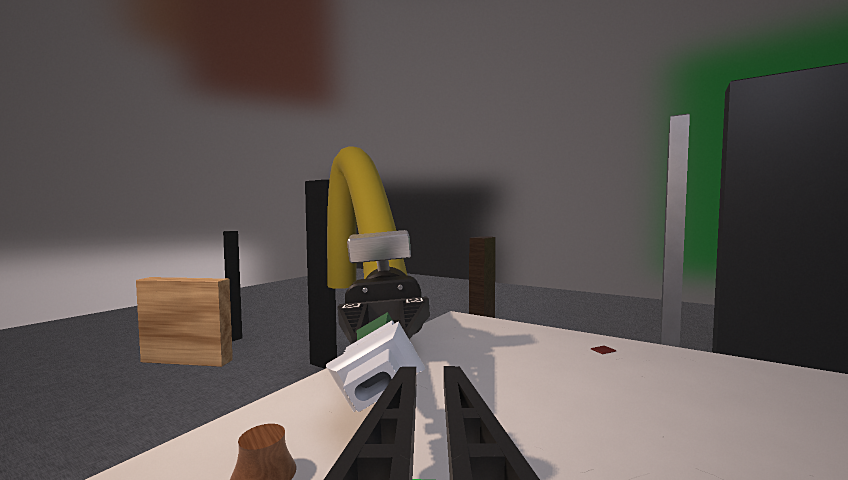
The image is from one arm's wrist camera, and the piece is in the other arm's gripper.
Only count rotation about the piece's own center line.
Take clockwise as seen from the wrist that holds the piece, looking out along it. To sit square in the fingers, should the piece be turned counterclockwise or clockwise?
counterclockwise

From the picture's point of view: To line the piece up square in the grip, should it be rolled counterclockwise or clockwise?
clockwise
